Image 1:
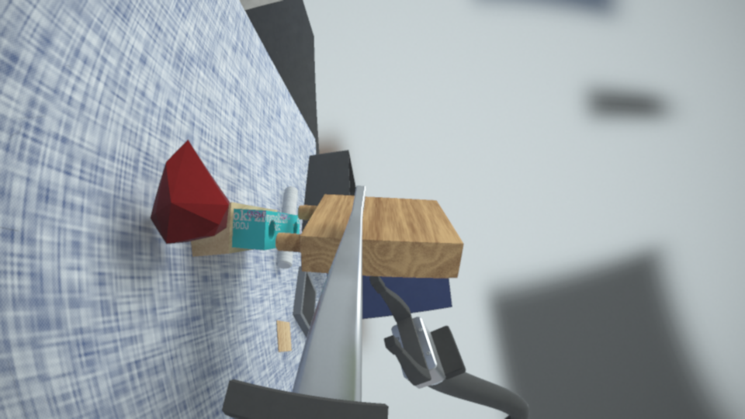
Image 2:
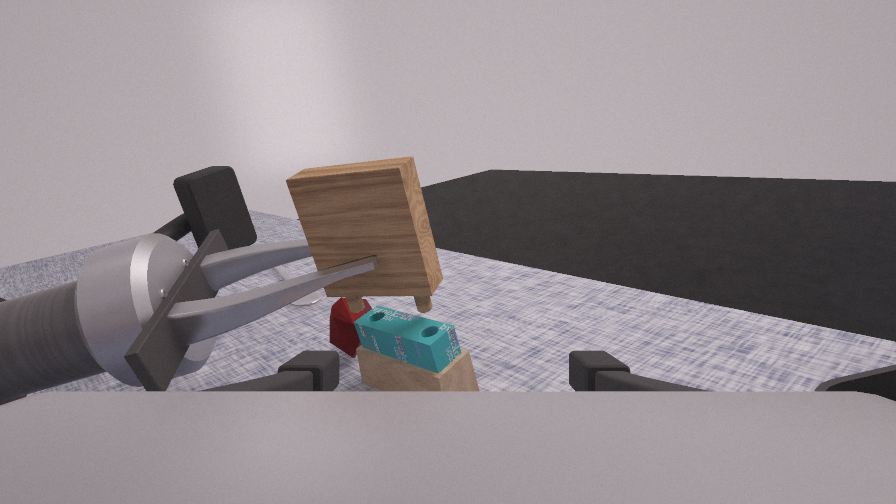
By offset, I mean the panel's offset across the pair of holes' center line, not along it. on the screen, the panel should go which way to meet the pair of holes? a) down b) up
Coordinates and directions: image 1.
a

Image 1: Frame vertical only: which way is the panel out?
Toward the top

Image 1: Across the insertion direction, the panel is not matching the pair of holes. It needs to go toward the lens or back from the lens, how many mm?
Back from the lens, 9.7 mm.

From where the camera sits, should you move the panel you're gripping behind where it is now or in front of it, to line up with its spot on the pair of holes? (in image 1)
Behind

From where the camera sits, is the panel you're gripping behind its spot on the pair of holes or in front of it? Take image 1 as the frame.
In front

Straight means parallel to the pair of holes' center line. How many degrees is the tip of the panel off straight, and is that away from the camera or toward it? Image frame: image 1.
2°, toward the camera

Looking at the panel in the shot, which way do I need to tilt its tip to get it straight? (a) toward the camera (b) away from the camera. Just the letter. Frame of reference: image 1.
b
